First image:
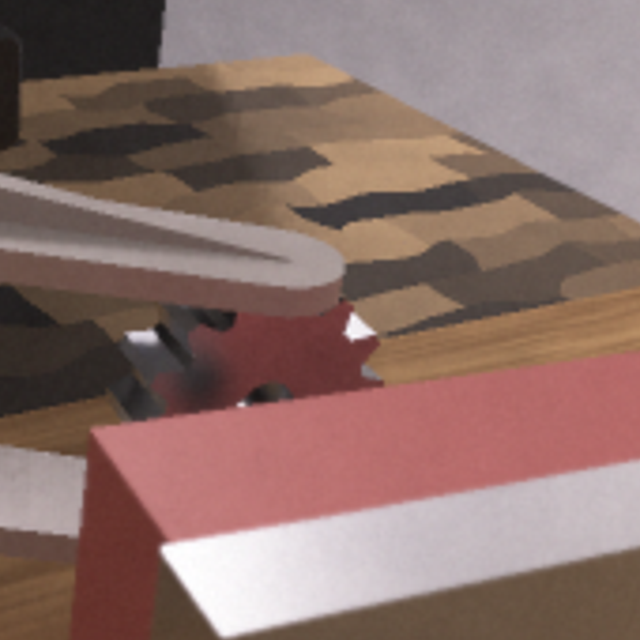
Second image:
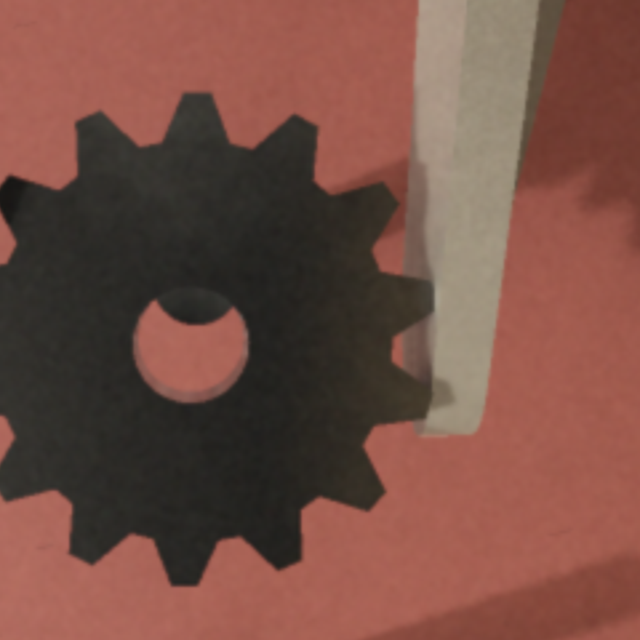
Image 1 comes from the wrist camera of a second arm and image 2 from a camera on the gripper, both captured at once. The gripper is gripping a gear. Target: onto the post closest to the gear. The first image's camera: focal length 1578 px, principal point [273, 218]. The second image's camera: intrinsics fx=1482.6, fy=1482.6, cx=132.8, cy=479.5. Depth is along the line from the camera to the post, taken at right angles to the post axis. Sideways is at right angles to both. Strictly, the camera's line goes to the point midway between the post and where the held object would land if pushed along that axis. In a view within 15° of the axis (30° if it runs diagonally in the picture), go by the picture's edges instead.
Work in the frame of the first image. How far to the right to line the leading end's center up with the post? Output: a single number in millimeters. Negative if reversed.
-4.6

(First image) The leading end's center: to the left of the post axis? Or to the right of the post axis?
right

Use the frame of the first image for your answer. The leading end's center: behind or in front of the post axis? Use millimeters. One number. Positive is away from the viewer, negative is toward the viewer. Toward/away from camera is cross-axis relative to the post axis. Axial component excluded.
+3.1

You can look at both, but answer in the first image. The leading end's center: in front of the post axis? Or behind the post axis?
behind
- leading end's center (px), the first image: [265, 410]
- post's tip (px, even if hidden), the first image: [266, 457]
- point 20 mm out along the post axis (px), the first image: [210, 392]
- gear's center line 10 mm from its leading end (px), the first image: [237, 380]
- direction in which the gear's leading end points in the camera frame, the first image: [0.45, 0.40, -0.80]
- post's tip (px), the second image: [196, 280]
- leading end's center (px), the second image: [190, 338]
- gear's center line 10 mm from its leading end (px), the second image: [190, 343]
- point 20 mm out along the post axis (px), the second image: [196, 281]
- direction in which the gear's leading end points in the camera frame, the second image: [0.04, -0.14, 0.99]
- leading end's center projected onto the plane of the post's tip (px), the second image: [191, 334]
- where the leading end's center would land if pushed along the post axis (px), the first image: [299, 448]

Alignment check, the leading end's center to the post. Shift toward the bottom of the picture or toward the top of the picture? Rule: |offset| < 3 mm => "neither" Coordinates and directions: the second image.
up

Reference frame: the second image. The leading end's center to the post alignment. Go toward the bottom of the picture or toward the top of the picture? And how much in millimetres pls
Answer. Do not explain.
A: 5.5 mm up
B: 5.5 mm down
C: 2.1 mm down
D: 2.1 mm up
A
